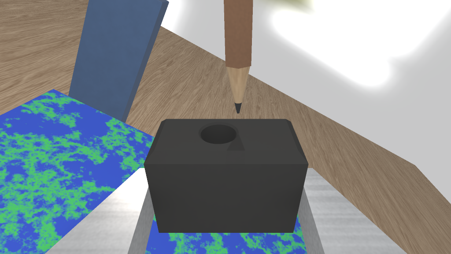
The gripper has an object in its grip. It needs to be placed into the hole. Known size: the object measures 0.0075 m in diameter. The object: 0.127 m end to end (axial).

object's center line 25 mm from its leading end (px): (238, 20)
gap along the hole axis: 4.9 mm
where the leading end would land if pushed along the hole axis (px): (237, 127)
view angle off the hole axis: 57°
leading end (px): (238, 112)
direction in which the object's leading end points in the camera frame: [0.02, 0.85, 0.53]
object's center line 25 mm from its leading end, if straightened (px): (240, 20)
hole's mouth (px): (218, 132)

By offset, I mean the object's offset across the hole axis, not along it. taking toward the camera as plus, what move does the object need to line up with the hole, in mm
+2.7 mm

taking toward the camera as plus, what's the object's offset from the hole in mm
-2.7 mm
